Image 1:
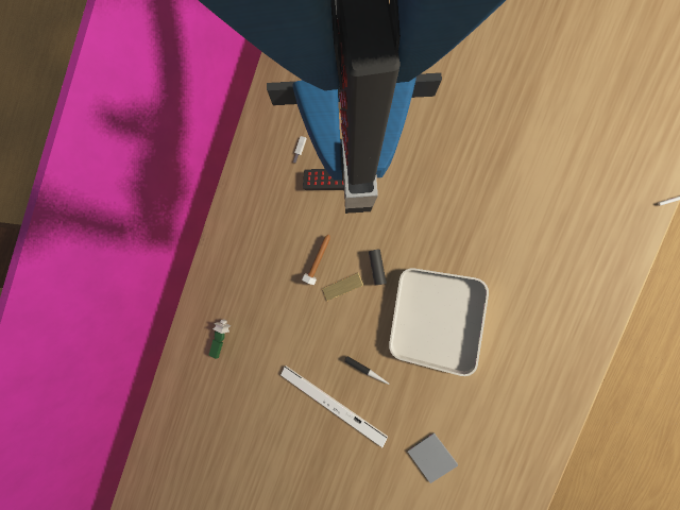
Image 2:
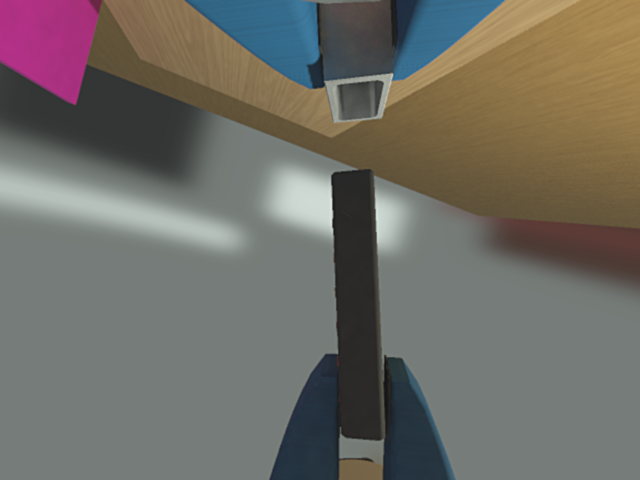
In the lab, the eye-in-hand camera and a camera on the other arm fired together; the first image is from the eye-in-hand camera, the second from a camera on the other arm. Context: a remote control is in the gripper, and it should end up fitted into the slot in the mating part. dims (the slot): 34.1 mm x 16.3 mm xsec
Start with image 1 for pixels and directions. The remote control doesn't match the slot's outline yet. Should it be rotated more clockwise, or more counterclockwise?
It should be rotated more clockwise.
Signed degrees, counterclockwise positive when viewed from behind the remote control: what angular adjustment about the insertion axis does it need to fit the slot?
-4
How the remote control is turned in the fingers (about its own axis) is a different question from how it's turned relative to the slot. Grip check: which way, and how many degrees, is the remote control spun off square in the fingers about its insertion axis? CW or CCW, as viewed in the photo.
CCW 4°
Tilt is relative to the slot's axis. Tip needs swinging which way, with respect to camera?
Away from the camera.
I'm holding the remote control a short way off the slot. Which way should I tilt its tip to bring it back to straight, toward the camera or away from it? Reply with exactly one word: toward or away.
away
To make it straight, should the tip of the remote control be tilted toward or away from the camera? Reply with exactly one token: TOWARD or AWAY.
AWAY
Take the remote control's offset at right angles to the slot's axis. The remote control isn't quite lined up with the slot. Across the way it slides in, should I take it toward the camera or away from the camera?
away
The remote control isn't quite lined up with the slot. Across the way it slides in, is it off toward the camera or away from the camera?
toward
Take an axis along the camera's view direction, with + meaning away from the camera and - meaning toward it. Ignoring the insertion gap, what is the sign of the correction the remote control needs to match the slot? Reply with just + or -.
+
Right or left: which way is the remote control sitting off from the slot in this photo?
left
